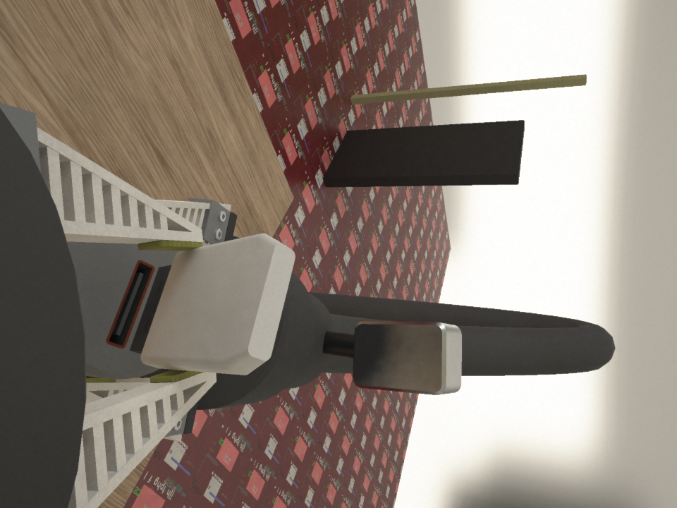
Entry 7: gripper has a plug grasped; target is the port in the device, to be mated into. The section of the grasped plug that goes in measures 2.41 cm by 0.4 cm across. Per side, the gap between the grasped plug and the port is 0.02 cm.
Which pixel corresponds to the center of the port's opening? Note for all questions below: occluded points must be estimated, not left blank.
(131, 303)

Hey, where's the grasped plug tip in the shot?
(150, 309)

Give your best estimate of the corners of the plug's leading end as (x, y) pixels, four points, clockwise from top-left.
(158, 267), (170, 272), (142, 354), (128, 350)

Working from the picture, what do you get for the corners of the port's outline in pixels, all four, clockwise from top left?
(139, 262), (152, 268), (122, 346), (108, 341)

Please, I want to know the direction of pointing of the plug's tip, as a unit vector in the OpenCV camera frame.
[-0.74, 0.11, 0.67]

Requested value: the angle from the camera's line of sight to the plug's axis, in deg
27

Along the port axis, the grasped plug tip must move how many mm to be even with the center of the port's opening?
11.2 mm

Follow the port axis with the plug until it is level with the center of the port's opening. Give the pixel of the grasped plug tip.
(131, 311)

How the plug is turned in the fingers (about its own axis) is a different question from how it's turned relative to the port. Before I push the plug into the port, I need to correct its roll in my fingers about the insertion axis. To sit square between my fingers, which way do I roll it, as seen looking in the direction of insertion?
Counterclockwise

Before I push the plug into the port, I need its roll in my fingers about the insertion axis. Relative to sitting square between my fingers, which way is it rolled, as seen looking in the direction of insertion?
Clockwise

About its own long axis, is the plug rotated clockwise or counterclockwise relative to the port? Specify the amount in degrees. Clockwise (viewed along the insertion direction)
1° counterclockwise

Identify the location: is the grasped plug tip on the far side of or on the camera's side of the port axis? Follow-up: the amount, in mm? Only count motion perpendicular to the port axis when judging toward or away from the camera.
0.2 mm to the camera's side

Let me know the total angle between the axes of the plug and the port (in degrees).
1

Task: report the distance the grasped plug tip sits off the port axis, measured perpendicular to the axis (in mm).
2.5
